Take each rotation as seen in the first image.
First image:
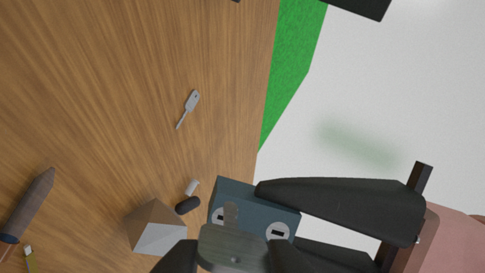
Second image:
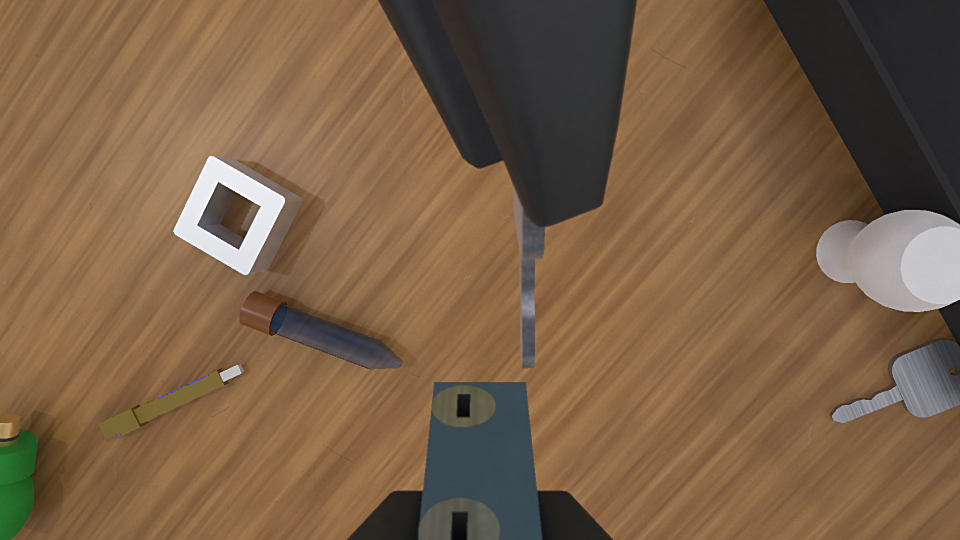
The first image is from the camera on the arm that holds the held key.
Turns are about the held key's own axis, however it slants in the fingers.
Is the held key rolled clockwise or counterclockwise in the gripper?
clockwise
